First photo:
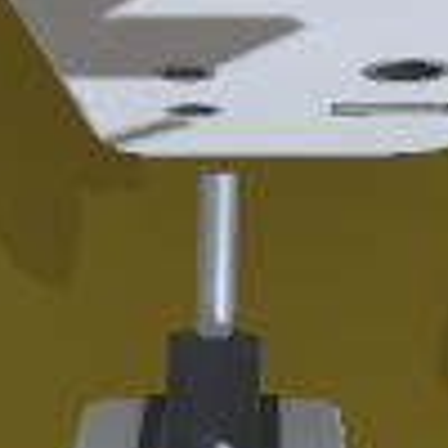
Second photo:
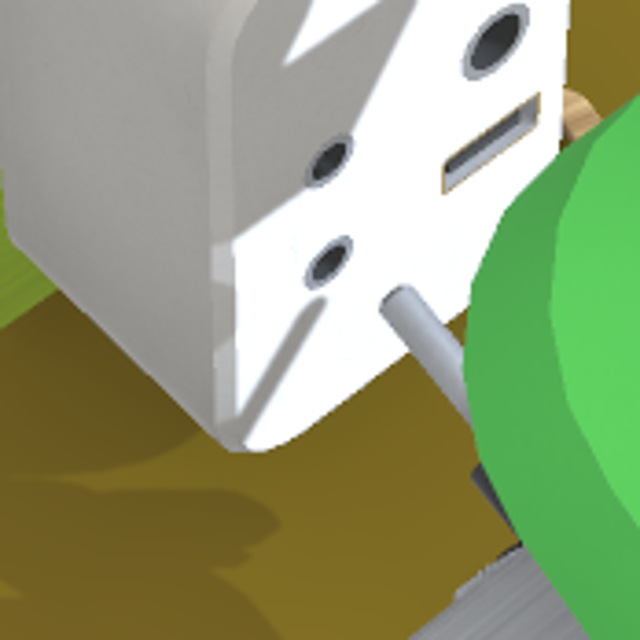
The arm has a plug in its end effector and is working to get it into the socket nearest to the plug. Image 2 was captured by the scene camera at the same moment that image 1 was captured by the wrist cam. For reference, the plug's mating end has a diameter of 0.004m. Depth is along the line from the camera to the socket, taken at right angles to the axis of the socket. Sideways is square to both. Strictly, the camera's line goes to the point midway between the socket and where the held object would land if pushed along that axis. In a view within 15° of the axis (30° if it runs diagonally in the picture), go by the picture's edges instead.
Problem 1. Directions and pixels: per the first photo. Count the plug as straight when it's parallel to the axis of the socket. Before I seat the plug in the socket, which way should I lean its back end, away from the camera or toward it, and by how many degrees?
Toward the camera, by 15 degrees.
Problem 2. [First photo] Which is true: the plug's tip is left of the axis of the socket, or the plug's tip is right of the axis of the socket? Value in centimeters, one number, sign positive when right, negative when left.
0.27
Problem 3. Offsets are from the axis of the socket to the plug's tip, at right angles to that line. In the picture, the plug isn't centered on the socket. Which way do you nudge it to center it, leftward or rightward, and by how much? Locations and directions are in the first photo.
Leftward, 2.7 mm
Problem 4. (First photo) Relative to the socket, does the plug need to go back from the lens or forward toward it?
Forward toward the lens, 1.1 mm.
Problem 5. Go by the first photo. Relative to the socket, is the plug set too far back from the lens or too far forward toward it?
Too far back from the lens, 1.1 mm.
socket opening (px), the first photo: (193, 110)
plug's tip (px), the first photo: (219, 168)
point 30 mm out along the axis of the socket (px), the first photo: (192, 401)
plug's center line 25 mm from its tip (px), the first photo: (212, 403)
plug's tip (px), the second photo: (392, 294)
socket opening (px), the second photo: (328, 262)
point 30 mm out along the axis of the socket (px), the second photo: (549, 464)
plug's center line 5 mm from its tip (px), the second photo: (425, 335)
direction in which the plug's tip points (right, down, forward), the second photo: [-0.62, -0.70, 0.36]
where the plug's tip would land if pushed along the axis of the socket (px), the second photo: (349, 255)
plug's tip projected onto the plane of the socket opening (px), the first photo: (219, 112)
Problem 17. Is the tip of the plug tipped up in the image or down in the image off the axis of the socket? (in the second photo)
up
